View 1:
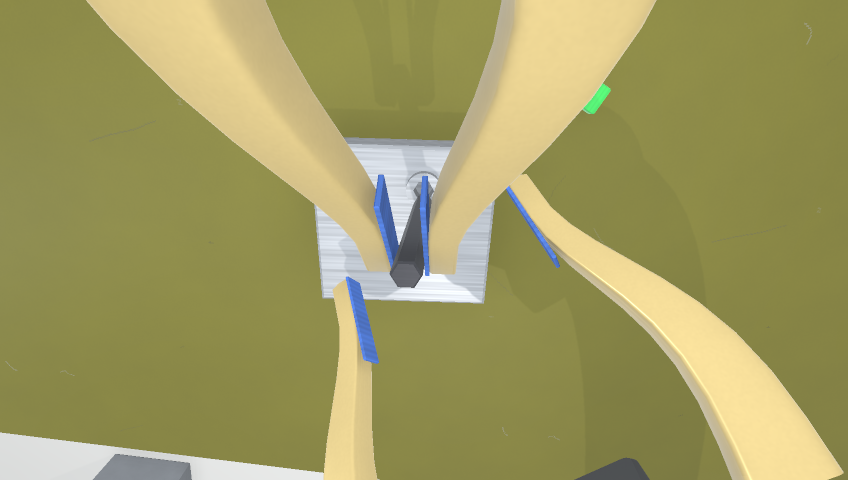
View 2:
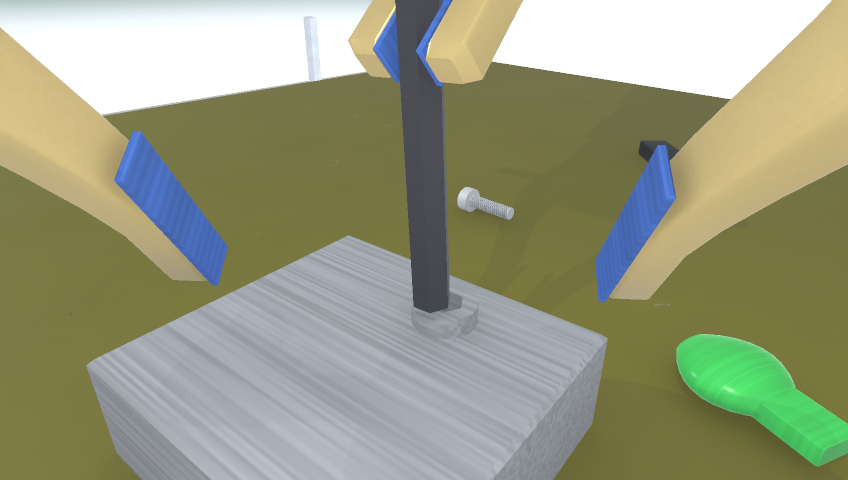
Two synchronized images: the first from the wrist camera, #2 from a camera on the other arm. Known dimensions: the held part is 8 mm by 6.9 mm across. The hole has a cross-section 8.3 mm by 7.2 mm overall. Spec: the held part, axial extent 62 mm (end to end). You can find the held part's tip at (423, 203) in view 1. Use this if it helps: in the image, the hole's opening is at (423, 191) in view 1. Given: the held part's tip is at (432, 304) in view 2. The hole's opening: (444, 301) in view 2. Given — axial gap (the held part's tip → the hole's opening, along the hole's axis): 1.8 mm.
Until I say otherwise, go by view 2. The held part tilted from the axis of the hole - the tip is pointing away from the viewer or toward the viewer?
toward
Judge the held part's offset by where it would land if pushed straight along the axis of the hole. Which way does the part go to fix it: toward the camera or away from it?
Away from the camera, 3.8 mm.
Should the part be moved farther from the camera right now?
Yes
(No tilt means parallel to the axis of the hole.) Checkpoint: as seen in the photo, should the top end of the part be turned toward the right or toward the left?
right
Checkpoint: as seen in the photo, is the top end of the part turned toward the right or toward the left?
left
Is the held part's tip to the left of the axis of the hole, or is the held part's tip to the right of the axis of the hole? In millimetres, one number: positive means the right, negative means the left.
-2.6
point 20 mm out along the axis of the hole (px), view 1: (422, 205)
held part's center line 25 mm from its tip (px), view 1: (418, 224)
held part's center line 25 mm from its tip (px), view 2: (426, 186)
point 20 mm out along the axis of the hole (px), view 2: (446, 214)
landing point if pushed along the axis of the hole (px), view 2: (431, 311)
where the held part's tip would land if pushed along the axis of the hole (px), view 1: (423, 202)
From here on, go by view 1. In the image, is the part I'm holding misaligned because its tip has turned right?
Yes
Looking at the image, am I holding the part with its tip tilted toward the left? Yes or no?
No
